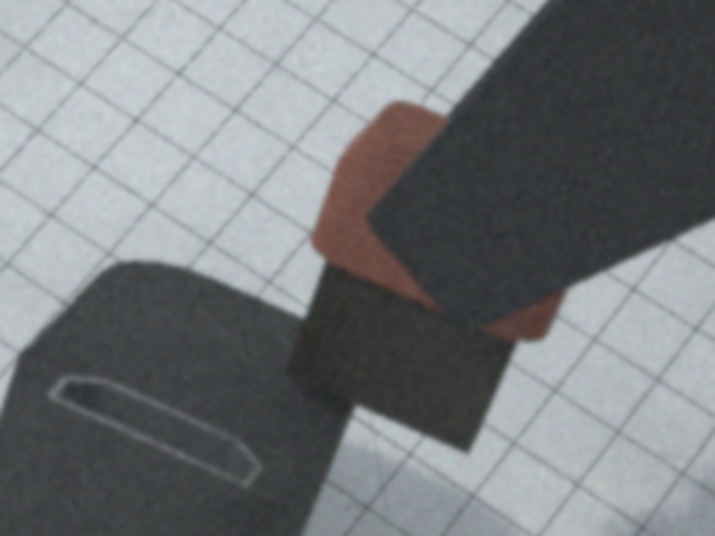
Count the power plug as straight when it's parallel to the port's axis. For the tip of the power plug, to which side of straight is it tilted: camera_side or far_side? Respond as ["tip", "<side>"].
["tip", "far_side"]

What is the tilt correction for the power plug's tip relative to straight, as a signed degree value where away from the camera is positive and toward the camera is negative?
-8°

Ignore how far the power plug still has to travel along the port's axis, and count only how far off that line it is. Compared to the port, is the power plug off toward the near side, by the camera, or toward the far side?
Toward the far side, 19 mm.

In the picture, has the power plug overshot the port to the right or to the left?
It has overshot to the right.

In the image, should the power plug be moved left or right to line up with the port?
Left

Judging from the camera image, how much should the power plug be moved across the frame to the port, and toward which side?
22 mm toward the left
